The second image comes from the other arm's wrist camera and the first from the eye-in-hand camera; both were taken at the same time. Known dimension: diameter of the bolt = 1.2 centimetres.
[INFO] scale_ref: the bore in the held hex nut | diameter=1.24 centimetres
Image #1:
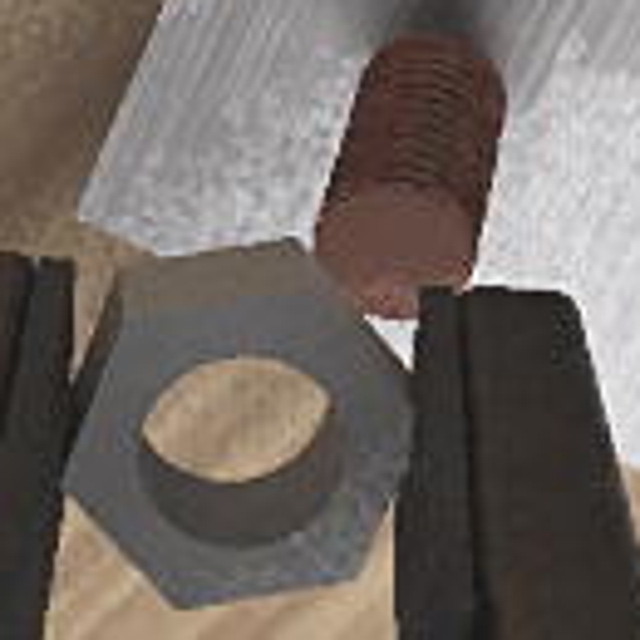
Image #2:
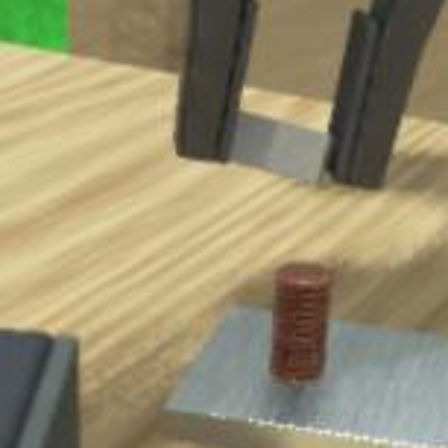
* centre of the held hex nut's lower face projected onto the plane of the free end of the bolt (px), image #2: (266, 268)
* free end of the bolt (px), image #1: (392, 255)
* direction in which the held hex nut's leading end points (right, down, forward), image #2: [-0.26, 0.96, 0.11]

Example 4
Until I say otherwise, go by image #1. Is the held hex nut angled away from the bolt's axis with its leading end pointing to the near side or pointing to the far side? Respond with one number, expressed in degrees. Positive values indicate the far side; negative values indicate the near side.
17

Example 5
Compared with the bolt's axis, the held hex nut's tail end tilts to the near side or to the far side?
near side
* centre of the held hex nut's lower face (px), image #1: (231, 390)

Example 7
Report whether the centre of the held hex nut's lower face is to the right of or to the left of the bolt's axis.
left
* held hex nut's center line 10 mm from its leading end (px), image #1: (242, 453)
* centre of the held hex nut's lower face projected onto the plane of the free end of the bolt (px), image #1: (287, 221)
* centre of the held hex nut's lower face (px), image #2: (272, 173)
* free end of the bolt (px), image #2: (304, 271)

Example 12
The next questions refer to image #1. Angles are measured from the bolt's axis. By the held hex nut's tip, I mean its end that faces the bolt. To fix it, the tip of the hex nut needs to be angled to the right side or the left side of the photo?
It needs to be angled to the right side.
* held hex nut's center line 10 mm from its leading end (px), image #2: (285, 124)
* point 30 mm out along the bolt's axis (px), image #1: (321, 523)
